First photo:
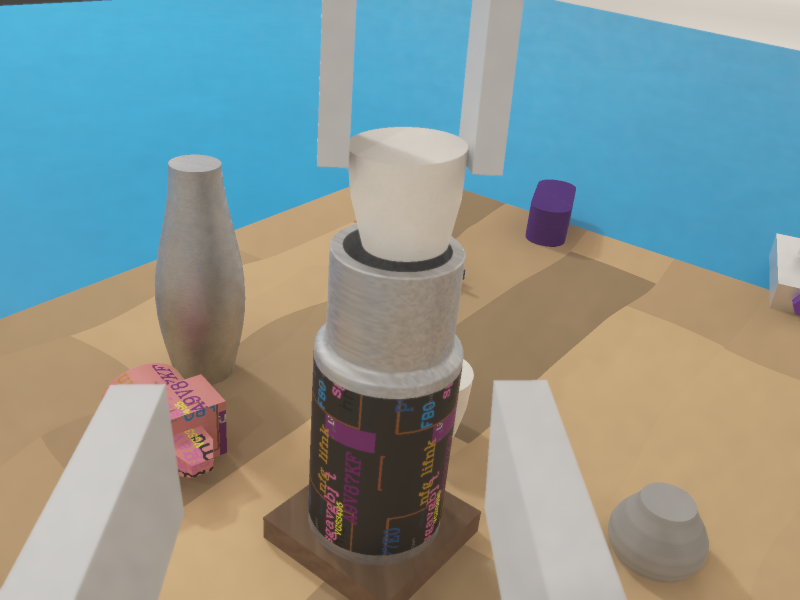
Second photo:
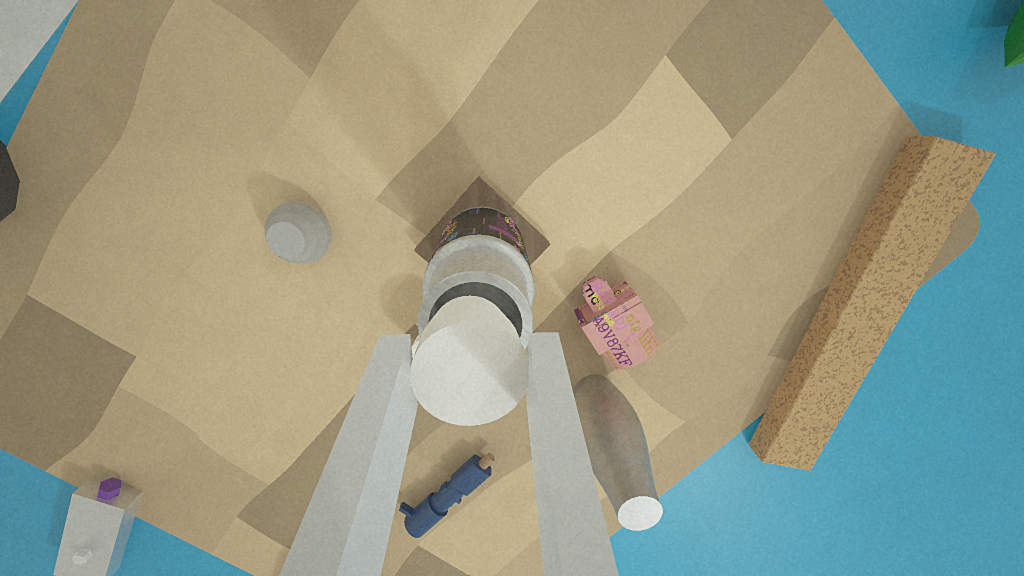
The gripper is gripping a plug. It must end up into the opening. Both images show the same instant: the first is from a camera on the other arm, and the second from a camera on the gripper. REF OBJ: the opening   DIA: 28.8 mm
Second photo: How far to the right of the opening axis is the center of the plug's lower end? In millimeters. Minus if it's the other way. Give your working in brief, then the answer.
Leading end at [469, 330], opening at [475, 326]
Gap along the axis ≈ 0.9 mm
Pushed straight in, it lands at [469, 328]
Its miss has a component of 5.8 px to the left
Scale that way ≈ 3.27 px/mm
Offset = 5.8 / 3.27 = 1.8 mm
Answer: -1.8
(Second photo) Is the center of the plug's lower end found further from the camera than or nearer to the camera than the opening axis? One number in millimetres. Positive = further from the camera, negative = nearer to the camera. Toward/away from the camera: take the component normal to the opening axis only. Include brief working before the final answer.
The second photo: leading end at [469, 330], opening at [475, 326]
The first photo: leading end at [405, 242], opening at [397, 246]
Let g be the gap along the axis, d the offset away from the second photo's camera, and s the offset to the right in the second photo
s ≈ -1.8 mm
In the second photo it looks 1.3 mm out along the axis: 0.43 g + 0.9 d + 0.01 s = 1.3
In the first photo it looks 1.2 mm out along the axis: 0.91 g + 0.42 d = 1.2
Solving: g = 0.8 mm, d = 1.1 mm
Answer: 1.1
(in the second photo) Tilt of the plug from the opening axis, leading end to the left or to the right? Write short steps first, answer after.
Leading end at [469, 330]
20 mm back along its center line: [470, 363]
If it were straight, that would be at [465, 363]
The difference has a component of 4.8 px to the right
At about 3.82 px/mm, that's 4.8 / 3.82 = 1.3 mm
Its rear end leans asin(1.3 / 20) = 4° that way, so its leading end points to the left
Answer: Left
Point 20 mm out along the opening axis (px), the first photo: [404, 173]
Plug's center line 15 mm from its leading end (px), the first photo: [406, 188]
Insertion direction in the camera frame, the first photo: [-0.08, 0.87, 0.48]
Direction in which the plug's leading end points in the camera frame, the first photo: [-0.02, 0.88, 0.48]
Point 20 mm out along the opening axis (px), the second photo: [472, 358]
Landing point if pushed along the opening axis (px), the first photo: [404, 245]
